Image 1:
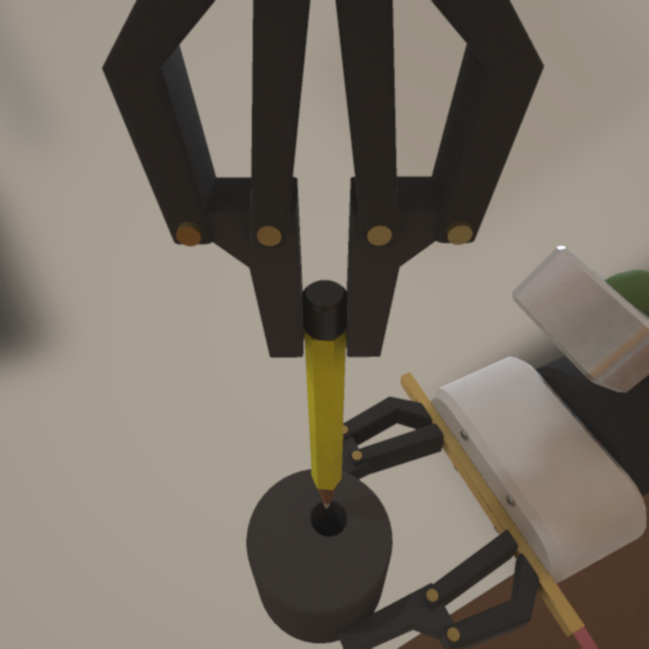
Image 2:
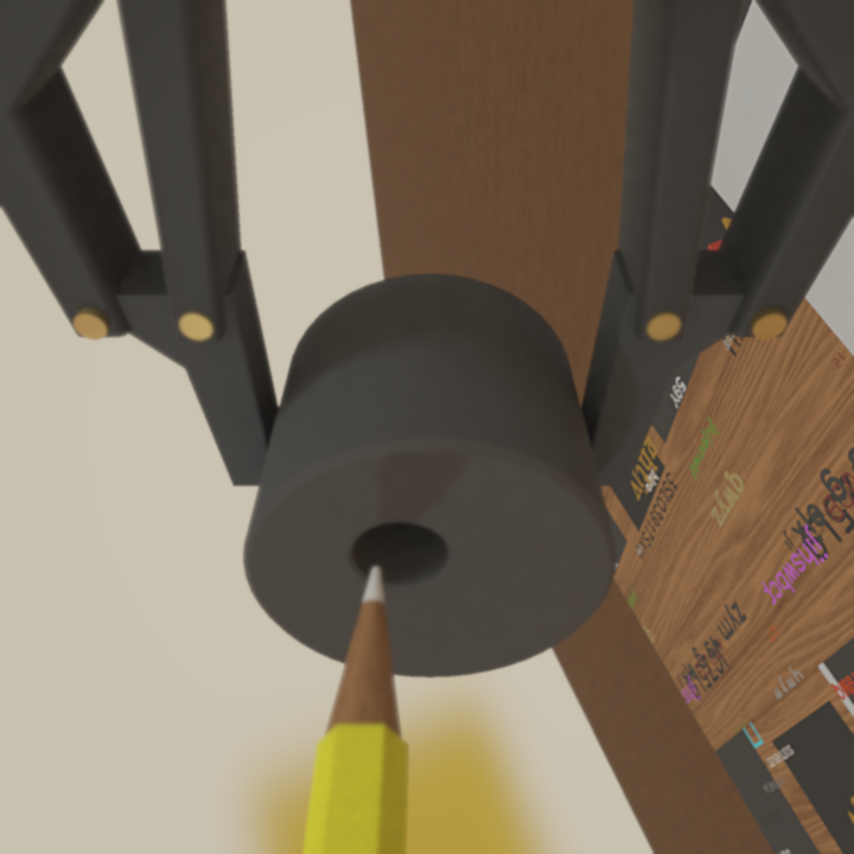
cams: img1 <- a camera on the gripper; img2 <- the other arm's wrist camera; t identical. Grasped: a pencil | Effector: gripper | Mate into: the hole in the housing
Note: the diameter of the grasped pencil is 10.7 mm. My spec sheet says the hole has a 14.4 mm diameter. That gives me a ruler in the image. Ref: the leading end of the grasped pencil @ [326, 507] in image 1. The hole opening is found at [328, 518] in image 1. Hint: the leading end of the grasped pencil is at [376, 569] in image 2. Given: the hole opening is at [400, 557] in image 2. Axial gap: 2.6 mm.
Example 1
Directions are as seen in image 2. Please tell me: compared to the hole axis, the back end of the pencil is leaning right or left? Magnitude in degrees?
0°
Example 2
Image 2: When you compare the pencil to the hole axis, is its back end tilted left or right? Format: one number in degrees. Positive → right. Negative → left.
0
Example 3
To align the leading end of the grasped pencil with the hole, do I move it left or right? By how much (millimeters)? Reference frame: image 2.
3.4 mm right
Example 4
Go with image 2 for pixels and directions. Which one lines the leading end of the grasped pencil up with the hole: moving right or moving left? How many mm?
3.4 mm right
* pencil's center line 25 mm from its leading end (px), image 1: [326, 477]
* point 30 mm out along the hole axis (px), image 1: [329, 483]
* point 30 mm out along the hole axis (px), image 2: [392, 762]
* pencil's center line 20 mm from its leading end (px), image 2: [366, 699]
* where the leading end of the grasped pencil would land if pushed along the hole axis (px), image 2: [377, 554]
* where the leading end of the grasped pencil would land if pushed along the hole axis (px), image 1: [326, 509]
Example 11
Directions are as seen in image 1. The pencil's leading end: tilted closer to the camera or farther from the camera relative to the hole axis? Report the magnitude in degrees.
0°
